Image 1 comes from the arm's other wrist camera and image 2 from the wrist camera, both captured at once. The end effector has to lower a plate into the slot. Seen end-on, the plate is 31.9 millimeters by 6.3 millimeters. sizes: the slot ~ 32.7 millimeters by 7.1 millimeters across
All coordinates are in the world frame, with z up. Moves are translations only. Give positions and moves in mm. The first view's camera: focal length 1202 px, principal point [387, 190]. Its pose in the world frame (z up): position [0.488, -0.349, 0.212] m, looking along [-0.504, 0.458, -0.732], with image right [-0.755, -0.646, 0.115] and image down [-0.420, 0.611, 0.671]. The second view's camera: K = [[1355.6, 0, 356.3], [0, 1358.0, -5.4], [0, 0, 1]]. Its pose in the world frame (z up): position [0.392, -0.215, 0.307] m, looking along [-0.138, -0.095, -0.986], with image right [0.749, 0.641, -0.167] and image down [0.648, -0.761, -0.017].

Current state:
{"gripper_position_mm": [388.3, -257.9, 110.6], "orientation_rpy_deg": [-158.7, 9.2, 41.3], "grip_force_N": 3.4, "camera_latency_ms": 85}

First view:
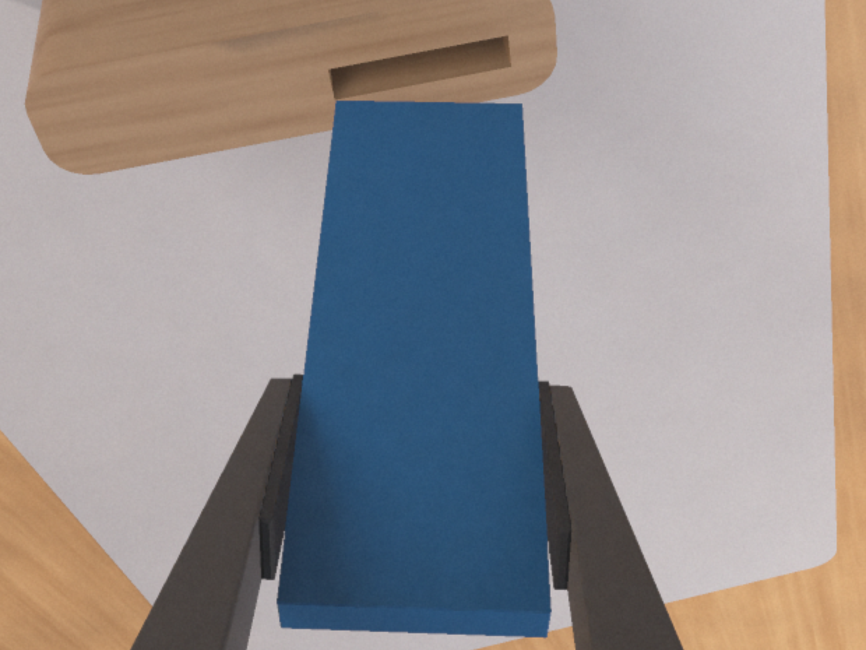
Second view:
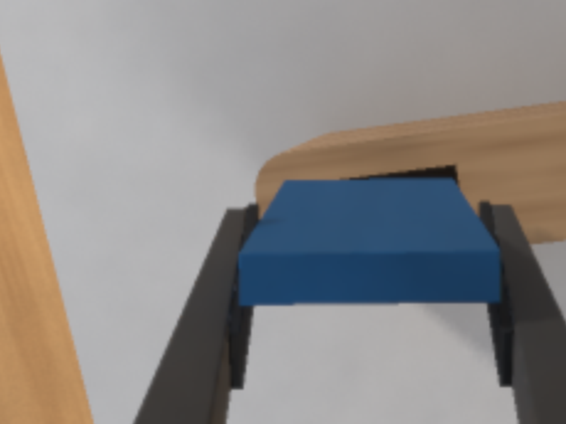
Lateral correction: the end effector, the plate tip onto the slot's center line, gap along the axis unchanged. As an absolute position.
[388.7, -258.7, 110.6]
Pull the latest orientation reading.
[-158.7, 9.2, 41.3]
